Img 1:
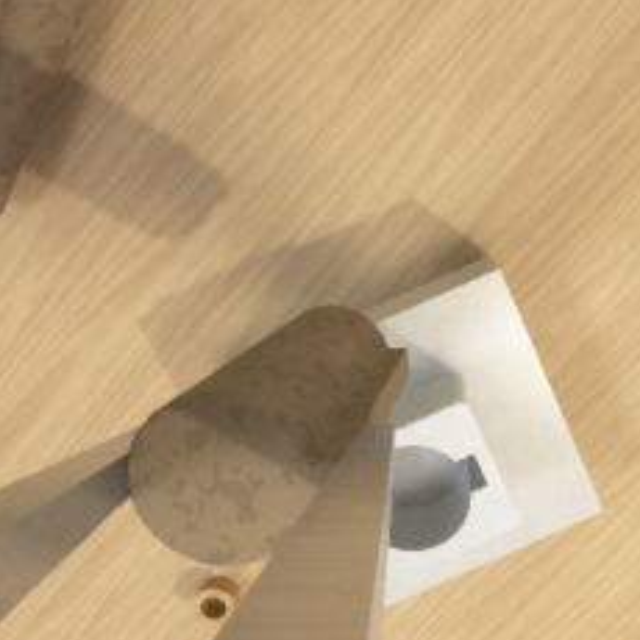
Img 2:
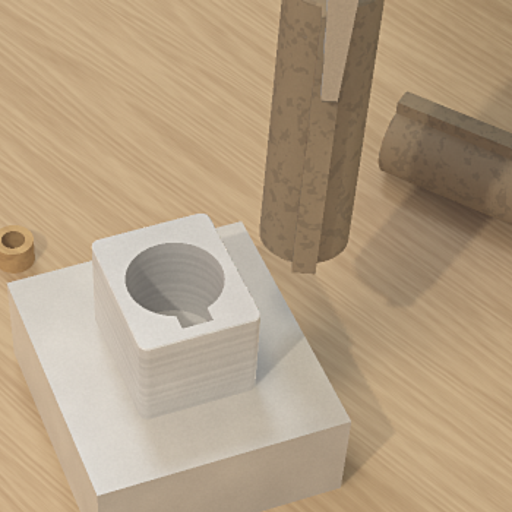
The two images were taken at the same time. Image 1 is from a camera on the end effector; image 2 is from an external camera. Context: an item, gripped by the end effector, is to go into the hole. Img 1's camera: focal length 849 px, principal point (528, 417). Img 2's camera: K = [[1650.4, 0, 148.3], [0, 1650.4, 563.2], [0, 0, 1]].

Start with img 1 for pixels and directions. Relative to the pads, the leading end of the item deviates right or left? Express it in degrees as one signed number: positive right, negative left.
0

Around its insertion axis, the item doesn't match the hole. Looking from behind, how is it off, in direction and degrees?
Clockwise by 24°

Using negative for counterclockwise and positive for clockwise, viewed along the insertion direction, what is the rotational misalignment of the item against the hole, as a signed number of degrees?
+24°

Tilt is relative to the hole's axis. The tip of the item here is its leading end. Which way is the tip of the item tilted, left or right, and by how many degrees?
Right, 6 degrees

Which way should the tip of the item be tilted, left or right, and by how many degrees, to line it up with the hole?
Left, 6 degrees

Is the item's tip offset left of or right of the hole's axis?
Left

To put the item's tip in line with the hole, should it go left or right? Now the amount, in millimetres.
26.2 mm right

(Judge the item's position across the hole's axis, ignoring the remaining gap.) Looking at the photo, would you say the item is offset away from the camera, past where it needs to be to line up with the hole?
No
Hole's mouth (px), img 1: (413, 499)
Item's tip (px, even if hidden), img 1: (335, 360)
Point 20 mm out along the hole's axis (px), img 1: (413, 529)
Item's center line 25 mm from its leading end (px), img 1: (313, 383)
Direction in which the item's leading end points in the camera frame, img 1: [-0.02, -0.27, 0.96]
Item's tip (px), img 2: (303, 235)
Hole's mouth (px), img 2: (174, 278)
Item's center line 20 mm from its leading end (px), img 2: (310, 185)
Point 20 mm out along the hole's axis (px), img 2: (175, 233)
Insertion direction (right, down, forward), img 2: [0.00, 0.55, 0.83]
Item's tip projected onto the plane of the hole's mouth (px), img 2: (303, 241)
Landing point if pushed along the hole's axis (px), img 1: (335, 358)

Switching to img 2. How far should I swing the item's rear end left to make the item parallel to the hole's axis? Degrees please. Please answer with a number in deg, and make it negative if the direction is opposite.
1

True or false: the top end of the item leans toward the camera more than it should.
False
